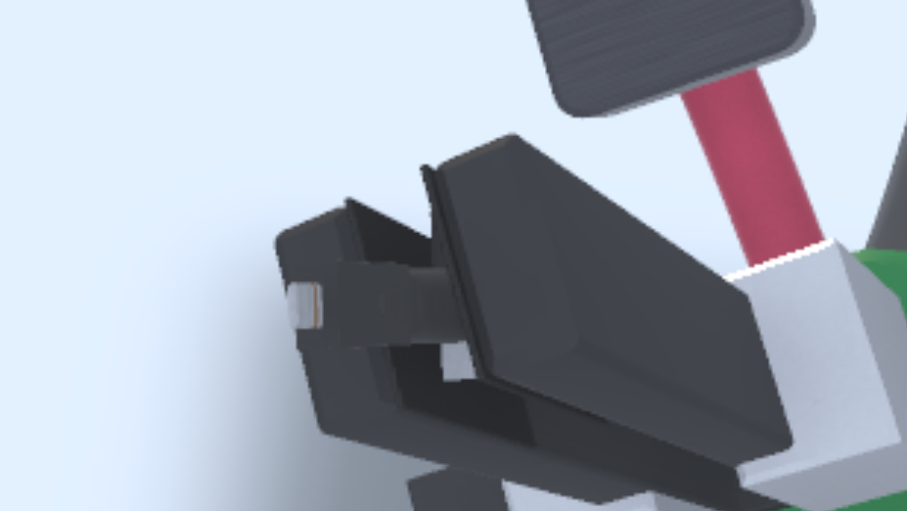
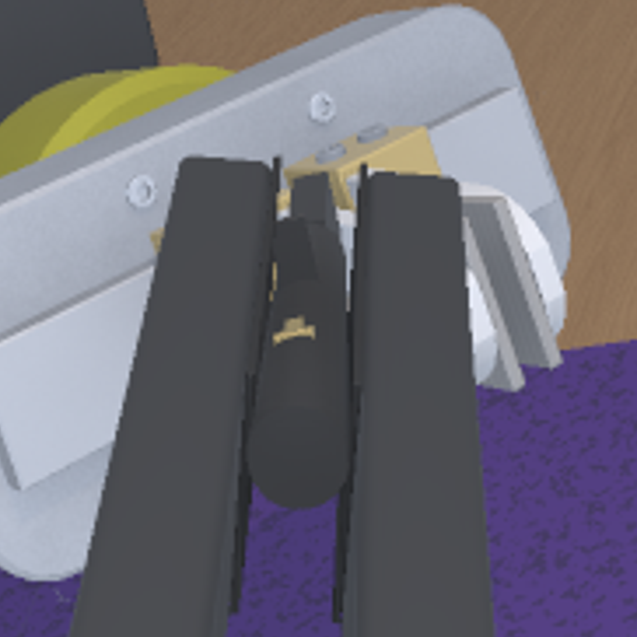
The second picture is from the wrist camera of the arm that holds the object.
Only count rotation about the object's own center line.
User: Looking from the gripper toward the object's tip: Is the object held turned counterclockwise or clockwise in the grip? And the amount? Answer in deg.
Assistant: 17 degrees counterclockwise

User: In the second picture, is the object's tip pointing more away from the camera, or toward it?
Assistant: Away

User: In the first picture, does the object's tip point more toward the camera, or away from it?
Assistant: Toward

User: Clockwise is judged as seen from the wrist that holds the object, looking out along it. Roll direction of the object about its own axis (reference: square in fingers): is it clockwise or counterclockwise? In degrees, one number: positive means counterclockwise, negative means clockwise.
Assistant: 17
